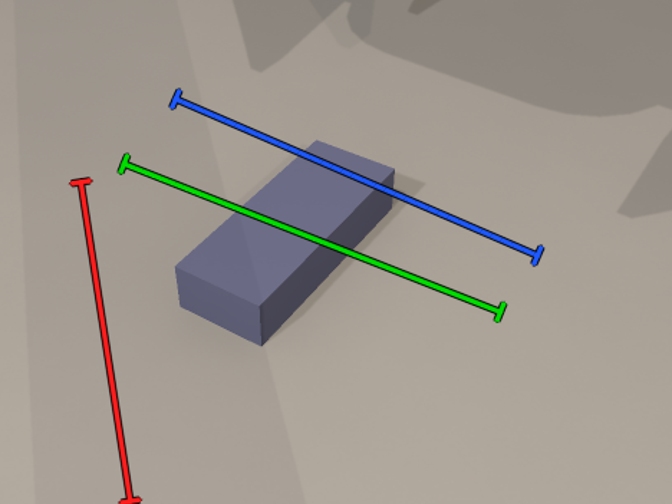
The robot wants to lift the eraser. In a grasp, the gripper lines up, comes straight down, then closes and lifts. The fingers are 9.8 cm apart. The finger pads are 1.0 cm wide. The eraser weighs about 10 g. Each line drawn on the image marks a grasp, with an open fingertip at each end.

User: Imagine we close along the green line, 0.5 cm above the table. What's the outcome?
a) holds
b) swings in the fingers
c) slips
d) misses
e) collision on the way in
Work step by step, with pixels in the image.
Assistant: Open fingertips: (124, 163) and (500, 312)
Way in: clear.
The fingers overlap it by 0.7 cm from their tips.
Width at the pads: 2.0 cm
Once gripped, the pads press on it head-on.
Weight: about 10 g
Center of mass: (291, 235), 0.3 cm horizontally from the middle of where it's gripped
The pads can hold that.
Answer: a
